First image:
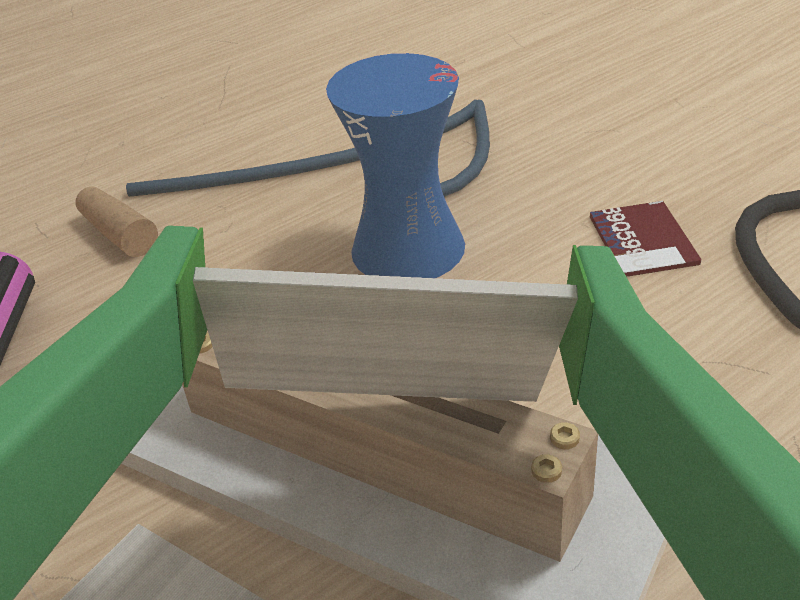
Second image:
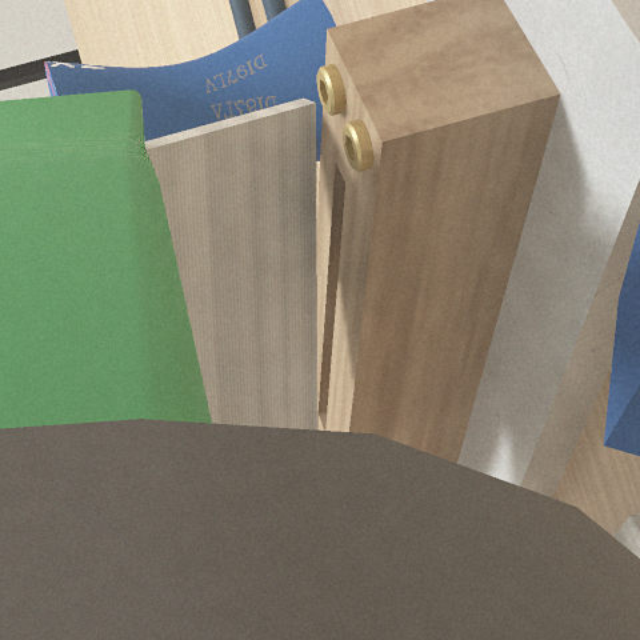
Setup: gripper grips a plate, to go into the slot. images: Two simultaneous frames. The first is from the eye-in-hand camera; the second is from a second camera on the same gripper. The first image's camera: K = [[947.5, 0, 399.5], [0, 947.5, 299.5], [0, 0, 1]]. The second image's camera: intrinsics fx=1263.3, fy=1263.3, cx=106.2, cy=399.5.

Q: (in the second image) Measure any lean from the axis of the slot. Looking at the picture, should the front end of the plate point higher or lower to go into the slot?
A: lower

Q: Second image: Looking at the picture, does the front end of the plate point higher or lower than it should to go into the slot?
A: higher

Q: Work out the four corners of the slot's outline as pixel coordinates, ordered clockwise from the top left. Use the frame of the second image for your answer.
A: (335, 161), (345, 183), (325, 432), (318, 413)

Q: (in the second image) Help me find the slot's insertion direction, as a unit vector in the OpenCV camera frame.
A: [0.96, -0.26, 0.03]

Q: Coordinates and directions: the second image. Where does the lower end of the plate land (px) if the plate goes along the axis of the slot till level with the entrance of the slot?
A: (343, 314)

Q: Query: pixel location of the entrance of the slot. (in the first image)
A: (365, 379)

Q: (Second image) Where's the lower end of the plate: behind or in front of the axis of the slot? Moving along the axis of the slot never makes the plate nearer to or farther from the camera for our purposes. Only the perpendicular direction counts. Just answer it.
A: in front

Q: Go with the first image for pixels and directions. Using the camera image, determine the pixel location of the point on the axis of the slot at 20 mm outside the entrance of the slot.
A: (355, 312)

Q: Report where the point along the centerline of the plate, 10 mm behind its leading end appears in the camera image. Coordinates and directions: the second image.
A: (256, 342)

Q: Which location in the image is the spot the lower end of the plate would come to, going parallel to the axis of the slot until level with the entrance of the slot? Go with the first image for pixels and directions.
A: (383, 404)

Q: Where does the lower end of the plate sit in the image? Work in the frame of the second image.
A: (312, 322)

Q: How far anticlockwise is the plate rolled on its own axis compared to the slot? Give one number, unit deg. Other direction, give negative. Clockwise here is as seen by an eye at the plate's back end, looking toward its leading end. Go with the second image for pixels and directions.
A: 27

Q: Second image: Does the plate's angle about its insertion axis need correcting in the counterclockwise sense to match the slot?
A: No.

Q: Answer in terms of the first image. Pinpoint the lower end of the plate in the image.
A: (381, 389)

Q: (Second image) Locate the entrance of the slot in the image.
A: (329, 316)

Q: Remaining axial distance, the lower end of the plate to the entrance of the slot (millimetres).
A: 4.8 mm

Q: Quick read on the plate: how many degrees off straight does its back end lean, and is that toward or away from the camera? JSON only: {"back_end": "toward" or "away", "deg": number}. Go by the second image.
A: {"back_end": "toward", "deg": 21}

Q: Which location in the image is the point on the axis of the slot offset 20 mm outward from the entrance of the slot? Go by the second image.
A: (205, 350)

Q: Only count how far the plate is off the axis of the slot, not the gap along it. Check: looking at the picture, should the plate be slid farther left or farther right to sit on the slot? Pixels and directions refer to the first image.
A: Farther left

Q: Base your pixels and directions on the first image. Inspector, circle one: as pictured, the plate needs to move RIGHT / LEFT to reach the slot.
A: Left
